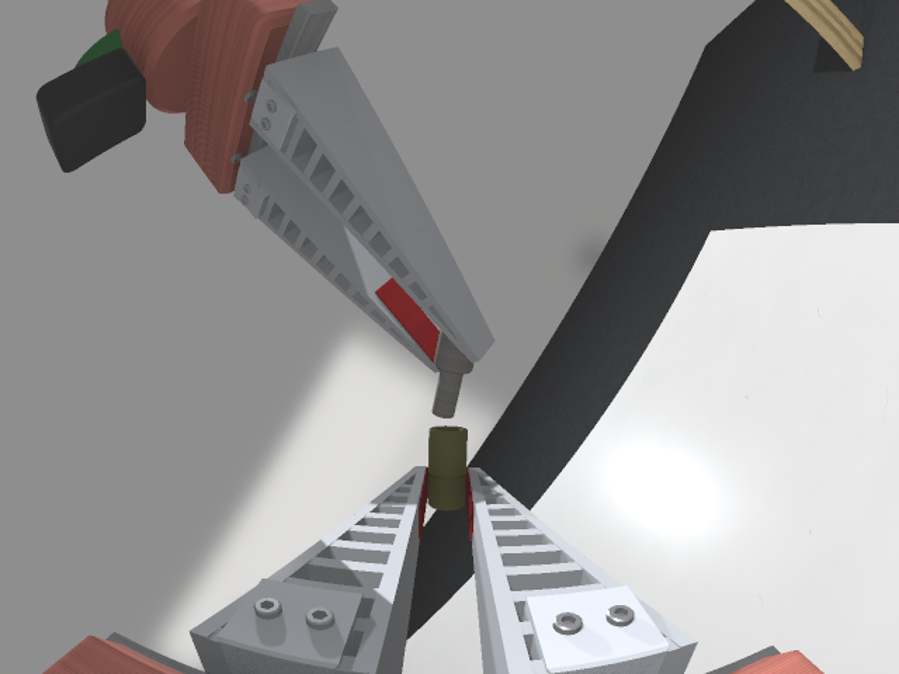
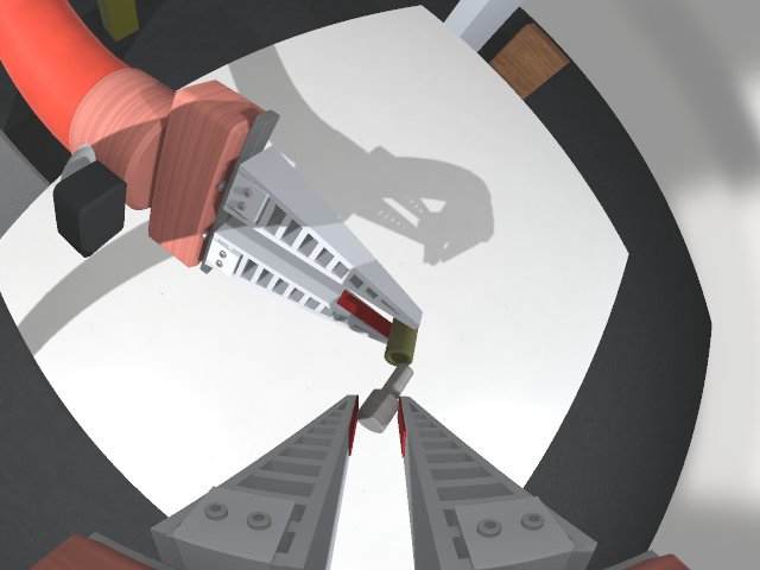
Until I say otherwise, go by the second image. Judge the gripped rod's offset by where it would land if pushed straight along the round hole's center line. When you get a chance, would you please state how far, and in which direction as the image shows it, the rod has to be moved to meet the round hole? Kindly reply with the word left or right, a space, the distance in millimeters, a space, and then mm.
left 4.6 mm

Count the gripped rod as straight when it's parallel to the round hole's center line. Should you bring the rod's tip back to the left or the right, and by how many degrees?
The left, 19°

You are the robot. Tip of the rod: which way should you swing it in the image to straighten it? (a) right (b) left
b

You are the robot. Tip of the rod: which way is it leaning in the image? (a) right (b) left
a
